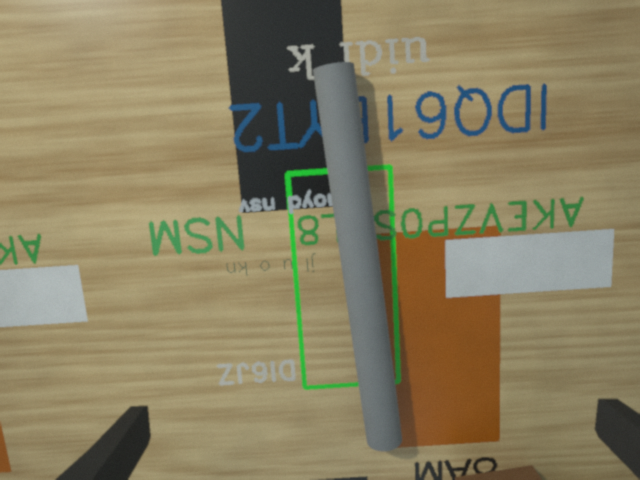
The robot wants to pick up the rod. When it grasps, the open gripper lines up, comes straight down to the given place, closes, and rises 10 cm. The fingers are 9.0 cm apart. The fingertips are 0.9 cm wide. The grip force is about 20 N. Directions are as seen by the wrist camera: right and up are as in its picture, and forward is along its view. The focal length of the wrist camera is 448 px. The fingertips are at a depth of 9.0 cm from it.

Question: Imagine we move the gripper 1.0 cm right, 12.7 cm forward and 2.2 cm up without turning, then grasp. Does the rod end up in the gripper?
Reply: Yes.
